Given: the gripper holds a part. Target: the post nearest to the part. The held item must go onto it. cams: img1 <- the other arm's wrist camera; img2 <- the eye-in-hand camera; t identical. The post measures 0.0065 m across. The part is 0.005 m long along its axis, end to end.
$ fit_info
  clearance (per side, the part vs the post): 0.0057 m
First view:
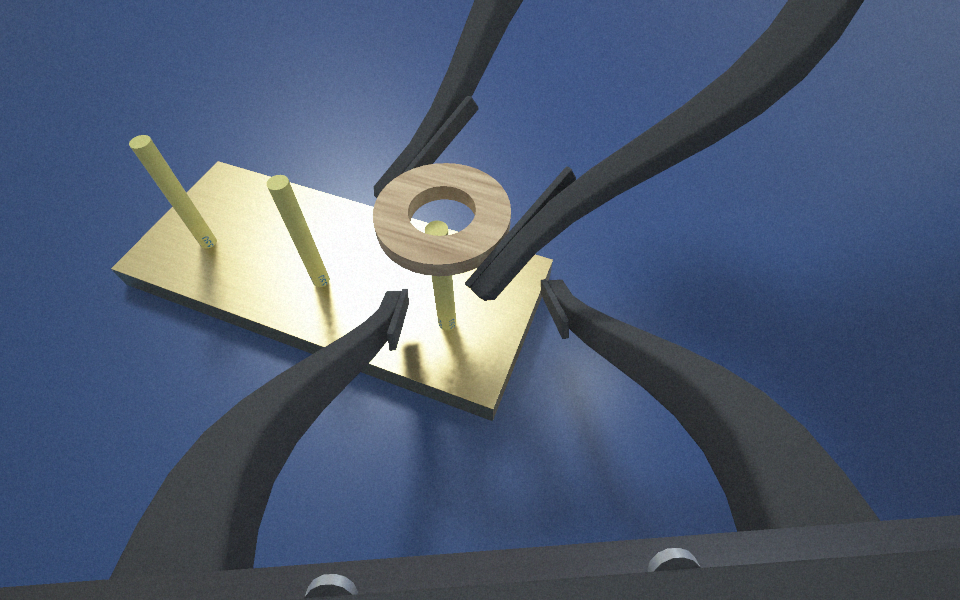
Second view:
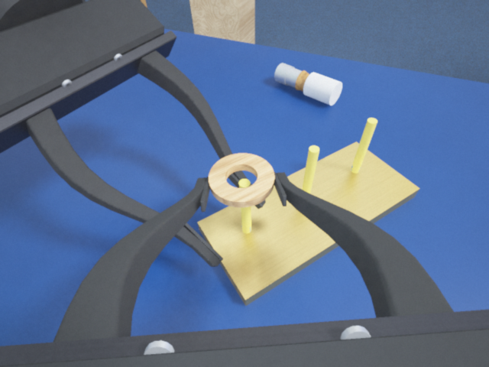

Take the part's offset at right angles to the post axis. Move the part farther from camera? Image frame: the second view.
Yes
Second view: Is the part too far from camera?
No
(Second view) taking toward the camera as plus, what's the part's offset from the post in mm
+1.5 mm
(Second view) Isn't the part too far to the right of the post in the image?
No
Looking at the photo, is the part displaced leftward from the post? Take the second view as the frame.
Yes
